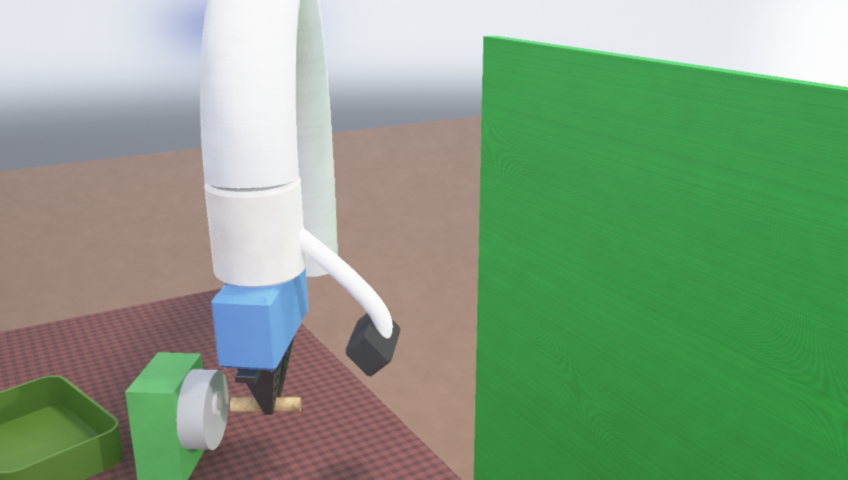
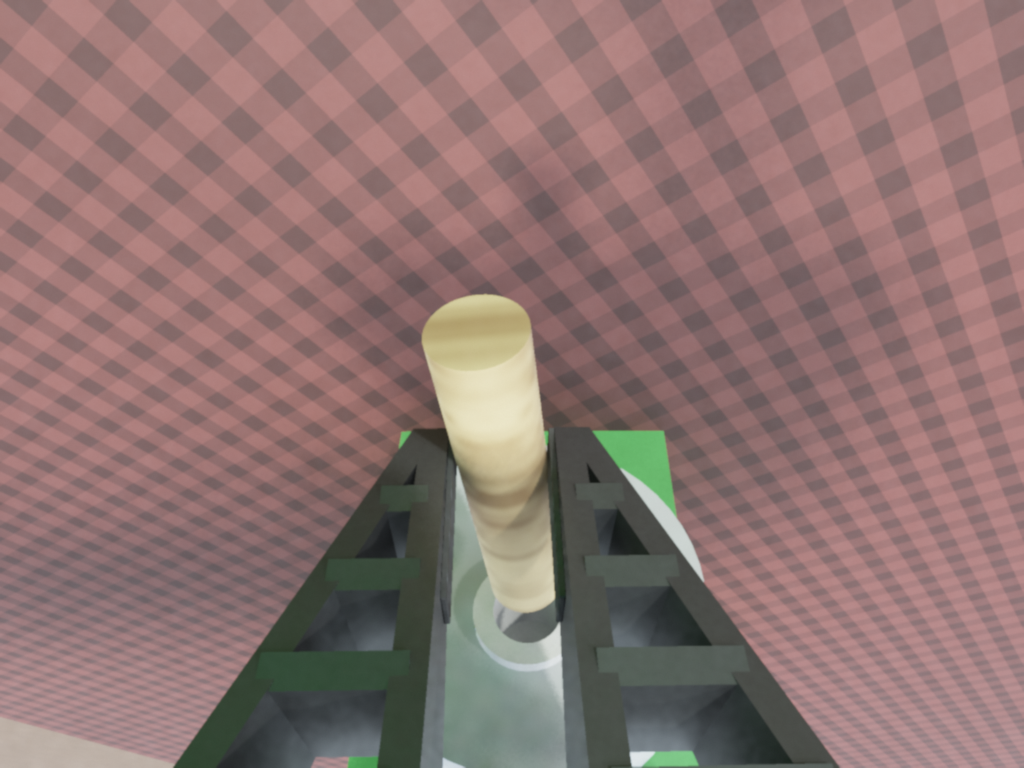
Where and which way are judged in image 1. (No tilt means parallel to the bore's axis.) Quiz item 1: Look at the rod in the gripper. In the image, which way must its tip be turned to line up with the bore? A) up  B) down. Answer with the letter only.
A
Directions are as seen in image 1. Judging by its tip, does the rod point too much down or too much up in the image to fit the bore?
down
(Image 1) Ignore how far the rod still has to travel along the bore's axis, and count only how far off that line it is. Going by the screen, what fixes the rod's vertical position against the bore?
Bring it higher
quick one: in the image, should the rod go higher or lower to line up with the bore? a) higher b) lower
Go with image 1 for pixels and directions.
a
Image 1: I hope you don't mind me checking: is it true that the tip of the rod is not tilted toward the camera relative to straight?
No
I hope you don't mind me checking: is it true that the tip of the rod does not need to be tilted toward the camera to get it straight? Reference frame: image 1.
Yes
